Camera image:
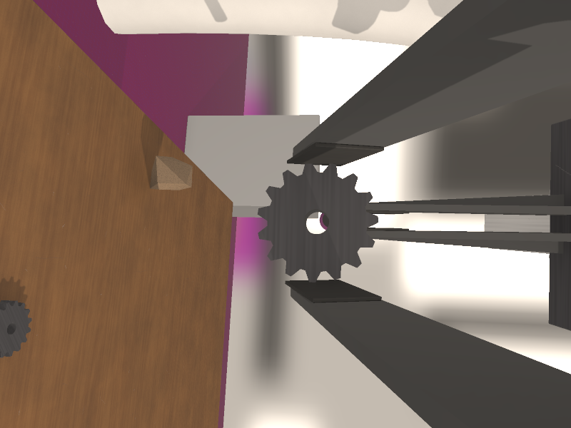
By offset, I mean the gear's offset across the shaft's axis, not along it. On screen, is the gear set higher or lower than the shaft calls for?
lower

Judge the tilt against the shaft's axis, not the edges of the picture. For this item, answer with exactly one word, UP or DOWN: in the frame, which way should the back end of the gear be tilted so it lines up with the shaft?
DOWN

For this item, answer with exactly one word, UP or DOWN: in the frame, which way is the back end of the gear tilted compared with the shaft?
UP

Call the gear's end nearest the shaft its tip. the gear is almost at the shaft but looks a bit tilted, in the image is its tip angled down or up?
its tip is angled down.

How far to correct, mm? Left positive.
-4.5 mm

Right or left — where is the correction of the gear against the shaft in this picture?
Right

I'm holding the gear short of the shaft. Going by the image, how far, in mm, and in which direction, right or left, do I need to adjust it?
4.5 mm, right
